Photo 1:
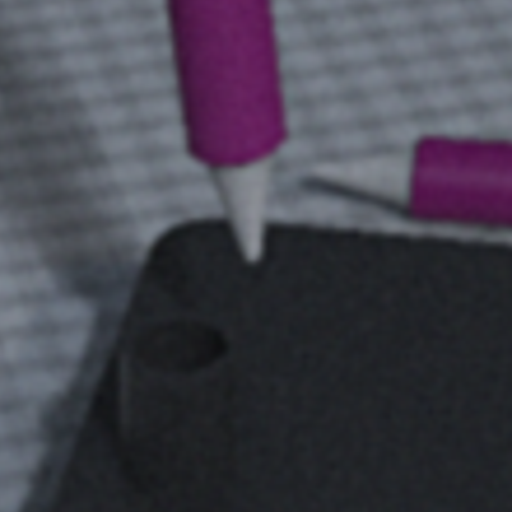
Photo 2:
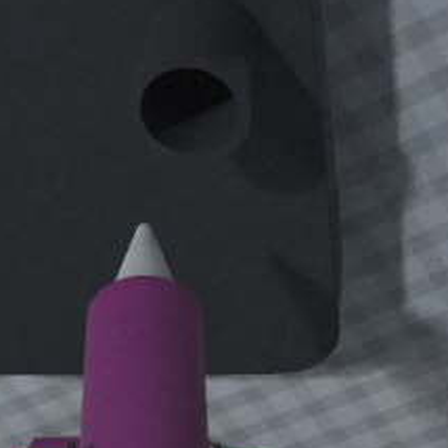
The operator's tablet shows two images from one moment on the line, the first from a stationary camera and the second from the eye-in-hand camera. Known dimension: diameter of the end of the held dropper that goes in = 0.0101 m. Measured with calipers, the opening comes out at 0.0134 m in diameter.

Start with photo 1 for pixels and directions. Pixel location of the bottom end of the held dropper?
(252, 257)

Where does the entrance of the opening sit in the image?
(180, 345)

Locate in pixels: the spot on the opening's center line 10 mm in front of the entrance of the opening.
(181, 285)

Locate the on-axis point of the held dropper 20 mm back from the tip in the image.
(235, 128)

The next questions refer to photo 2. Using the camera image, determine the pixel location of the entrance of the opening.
(189, 111)

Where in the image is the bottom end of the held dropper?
(144, 229)

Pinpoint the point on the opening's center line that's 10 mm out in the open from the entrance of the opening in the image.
(179, 152)

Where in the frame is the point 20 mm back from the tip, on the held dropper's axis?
(144, 329)

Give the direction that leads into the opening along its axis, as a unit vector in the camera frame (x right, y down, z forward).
[0.16, -0.51, 0.84]

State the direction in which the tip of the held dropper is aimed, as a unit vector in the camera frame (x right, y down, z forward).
[0.00, -0.53, 0.85]

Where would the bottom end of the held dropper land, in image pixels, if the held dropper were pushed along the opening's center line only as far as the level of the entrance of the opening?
(151, 202)

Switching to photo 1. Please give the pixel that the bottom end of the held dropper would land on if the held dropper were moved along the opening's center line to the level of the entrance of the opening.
(250, 296)

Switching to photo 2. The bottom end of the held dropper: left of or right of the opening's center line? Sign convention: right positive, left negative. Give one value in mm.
-1.9

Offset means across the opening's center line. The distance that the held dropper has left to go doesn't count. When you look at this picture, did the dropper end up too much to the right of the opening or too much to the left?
left

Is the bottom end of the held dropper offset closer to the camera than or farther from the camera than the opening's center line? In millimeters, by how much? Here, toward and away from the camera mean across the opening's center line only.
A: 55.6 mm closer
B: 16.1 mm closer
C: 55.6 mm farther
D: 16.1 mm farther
D
